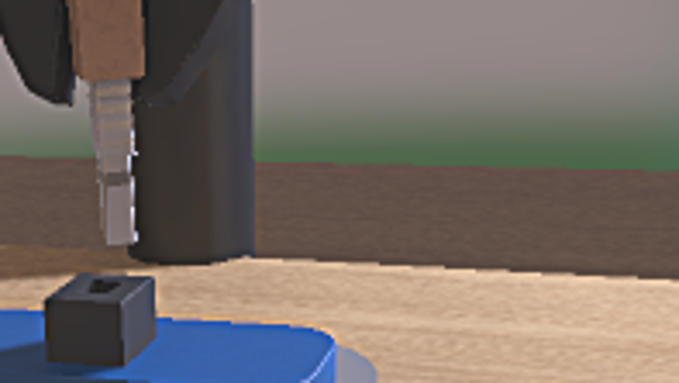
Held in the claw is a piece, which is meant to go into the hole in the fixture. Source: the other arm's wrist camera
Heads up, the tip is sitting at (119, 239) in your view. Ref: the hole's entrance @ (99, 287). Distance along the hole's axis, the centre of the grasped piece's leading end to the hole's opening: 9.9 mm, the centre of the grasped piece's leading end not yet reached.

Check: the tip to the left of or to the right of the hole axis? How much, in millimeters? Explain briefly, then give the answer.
Tip at (119, 239), hole at (99, 287)
Gap along the axis ≈ 9.9 mm
Pushed straight in, it lands at (122, 290)
Its miss has a component of 22.3 px right
Scale that way ≈ 5.18 px/mm
Offset = 22.3 / 5.18 = 4.3 mm
Answer: 4.3 mm right
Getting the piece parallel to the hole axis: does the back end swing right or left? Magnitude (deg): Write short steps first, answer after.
Tip at (119, 239)
30 mm back along its center line: (108, 79)
If it were straight, that would be at (110, 79)
The difference has a component of 2.4 px left
At about 5.49 px/mm, that's 2.4 / 5.49 = 0.4 mm
Its back end leans asin(0.4 / 30) = 1° that way, so its tip points right
Answer: 1° right
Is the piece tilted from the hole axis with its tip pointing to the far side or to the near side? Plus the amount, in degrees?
0°
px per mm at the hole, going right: 5.2
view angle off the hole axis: 74°
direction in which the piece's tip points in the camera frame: [0.07, 0.94, 0.32]
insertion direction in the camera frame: [0.06, 0.94, 0.33]
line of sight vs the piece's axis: 76°
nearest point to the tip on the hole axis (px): (96, 237)
